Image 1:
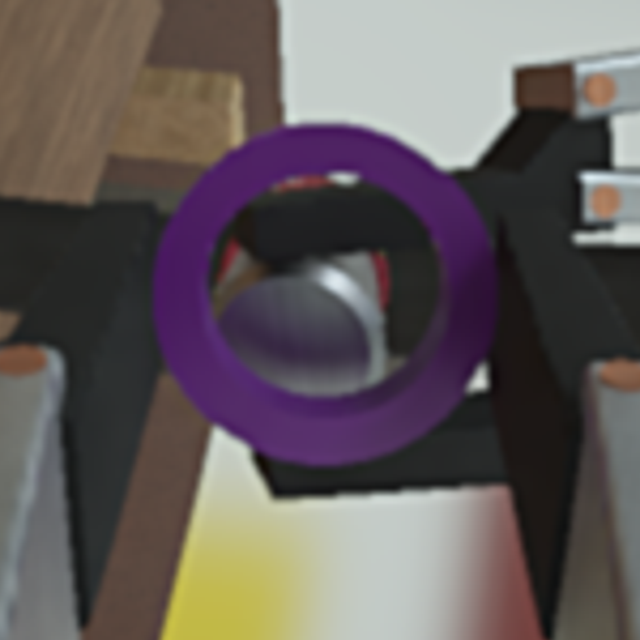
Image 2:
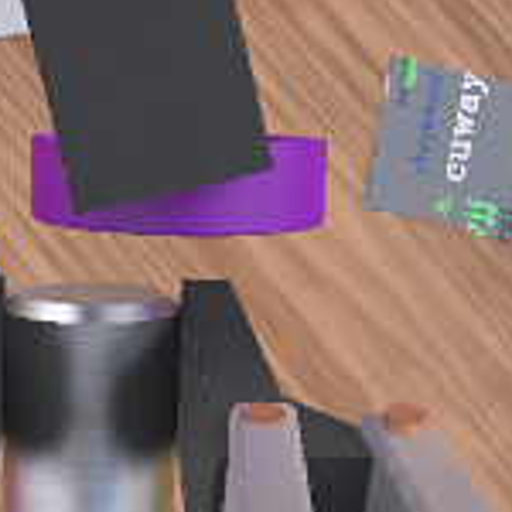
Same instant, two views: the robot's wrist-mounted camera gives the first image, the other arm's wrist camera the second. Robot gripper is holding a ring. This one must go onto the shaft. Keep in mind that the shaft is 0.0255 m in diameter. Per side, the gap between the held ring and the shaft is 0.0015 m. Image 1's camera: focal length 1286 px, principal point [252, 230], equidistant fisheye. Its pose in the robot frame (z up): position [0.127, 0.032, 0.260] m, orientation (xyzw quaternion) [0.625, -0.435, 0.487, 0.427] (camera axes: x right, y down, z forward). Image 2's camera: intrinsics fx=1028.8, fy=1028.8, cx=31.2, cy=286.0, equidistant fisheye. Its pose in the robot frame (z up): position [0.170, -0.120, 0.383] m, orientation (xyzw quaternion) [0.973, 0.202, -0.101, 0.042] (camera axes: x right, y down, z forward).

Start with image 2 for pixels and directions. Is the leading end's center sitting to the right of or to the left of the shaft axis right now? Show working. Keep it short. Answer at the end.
Leading end at [177, 216], shaft at [91, 292]
Gap along the axis ≈ 11.3 mm
Pushed straight on, it lands at [176, 299]
Its miss has a component of 84.9 px to the right
Scale that way ≈ 7.21 px/mm
Offset = 84.9 / 7.21 = 11.8 mm
So: right
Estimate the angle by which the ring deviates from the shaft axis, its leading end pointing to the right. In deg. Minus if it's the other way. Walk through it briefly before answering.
Leading end at [177, 216]
10 mm back along its center line: [179, 142]
If it were straight, that would be at [178, 142]
The difference has a component of 0.0 px to the left
At about 7.45 px/mm, that's 0.0 / 7.45 = 0.0 mm
Its rear end leans asin(0.0 / 10) = 0° that way
So: 0
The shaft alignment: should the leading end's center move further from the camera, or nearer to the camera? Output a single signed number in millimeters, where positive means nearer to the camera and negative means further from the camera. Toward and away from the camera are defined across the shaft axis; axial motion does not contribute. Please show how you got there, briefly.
Image 2: leading end at [177, 216], shaft at [91, 292]
Image 1: leading end at [323, 282], shaft at [289, 356]
Let g be the gap along the axis, d the offset away from image 2's camera, and s the offset to the right in image 2
s ≈ 11.8 mm
In image 2 it looks 10.3 mm out along the axis: 0.99 g + 0.15 d - 0.01 s = 10.3
In image 1 it looks 2.4 mm across the axis (right is positive): -0.98 d - 0.2 s = 2.4
Solving: g = 11.3 mm, d = -4.9 mm
So: -4.9
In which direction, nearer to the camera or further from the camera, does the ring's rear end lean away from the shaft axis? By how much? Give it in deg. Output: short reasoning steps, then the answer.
If it were straight, the ring would be seen about 85° from end-on
It's seen about 83° from end-on
Its rear end leans 85 - 83 = 2° nearer to the camera, so its leading end points further from the camera
So: 2° nearer
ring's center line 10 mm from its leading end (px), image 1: [325, 297]
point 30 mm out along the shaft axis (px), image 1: [278, 417]
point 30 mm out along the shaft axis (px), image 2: [92, 78]
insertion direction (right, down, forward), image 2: [0.00, 0.99, 0.15]
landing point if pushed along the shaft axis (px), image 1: [325, 268]
